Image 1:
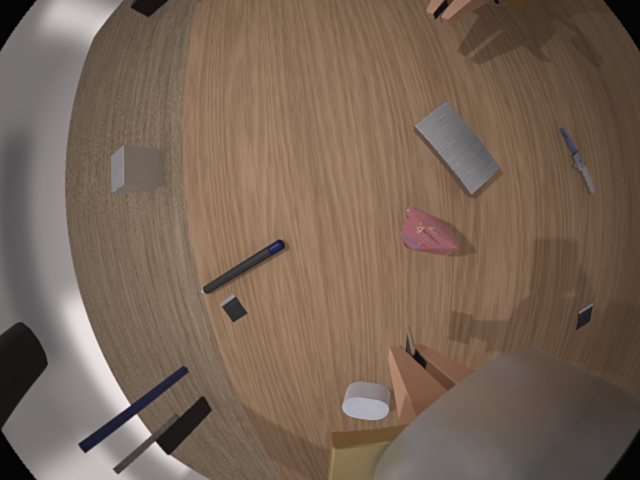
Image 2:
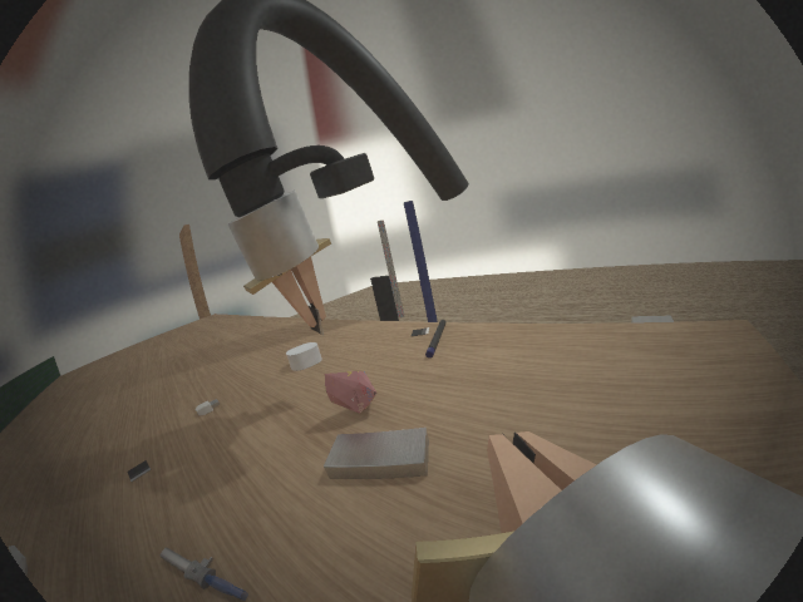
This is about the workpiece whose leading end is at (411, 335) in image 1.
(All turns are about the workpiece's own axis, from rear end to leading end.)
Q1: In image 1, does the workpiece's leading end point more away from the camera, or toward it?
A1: toward

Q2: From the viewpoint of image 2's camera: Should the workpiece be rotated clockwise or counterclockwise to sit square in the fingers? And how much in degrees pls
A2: 17° counterclockwise

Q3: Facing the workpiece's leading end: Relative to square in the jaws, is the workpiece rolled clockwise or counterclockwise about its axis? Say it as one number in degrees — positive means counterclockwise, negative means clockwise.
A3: -17
